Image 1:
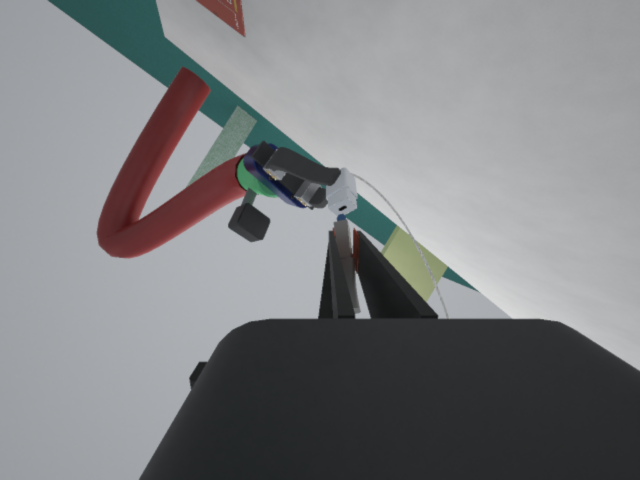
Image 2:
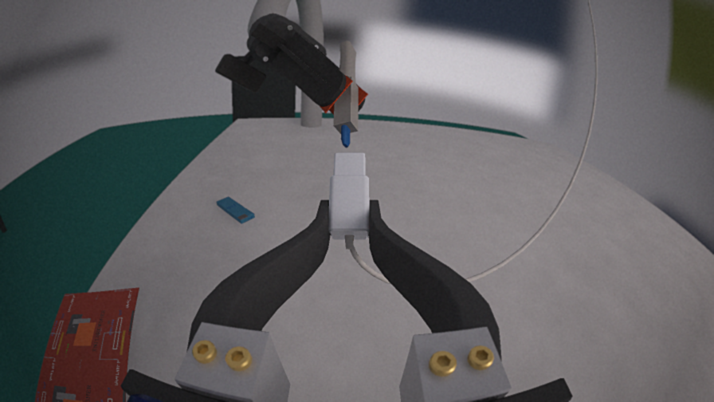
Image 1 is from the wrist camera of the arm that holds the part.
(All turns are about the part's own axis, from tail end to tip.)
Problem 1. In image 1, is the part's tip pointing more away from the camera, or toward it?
away
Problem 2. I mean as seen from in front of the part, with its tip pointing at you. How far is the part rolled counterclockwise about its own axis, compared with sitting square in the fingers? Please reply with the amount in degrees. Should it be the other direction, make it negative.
-15.6
